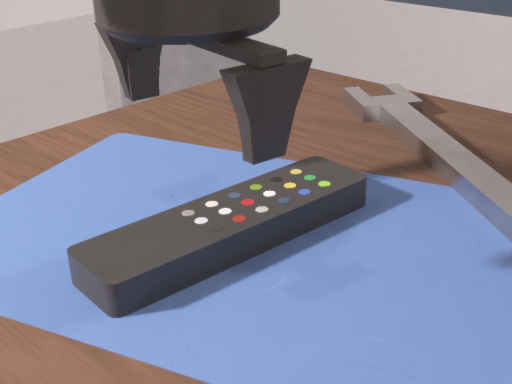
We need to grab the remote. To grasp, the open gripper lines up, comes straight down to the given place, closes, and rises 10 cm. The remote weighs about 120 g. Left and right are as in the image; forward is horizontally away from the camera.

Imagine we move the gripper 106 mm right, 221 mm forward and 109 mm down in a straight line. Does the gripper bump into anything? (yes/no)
yes
